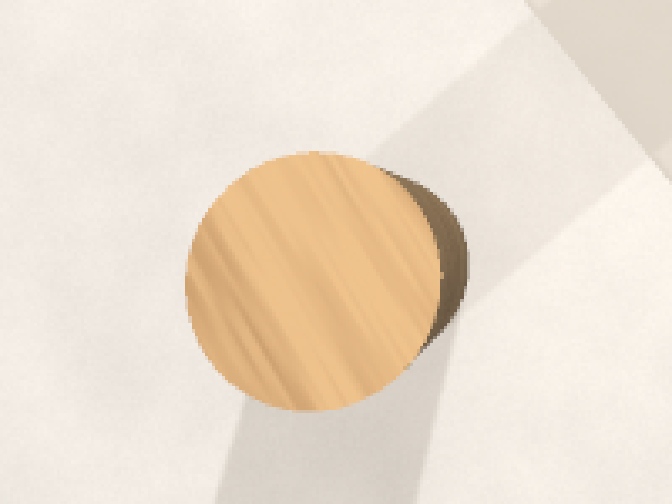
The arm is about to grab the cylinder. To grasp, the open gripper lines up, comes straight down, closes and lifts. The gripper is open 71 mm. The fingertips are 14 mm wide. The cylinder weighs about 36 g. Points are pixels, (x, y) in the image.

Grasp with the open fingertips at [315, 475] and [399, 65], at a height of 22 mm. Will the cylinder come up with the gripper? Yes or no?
Yes
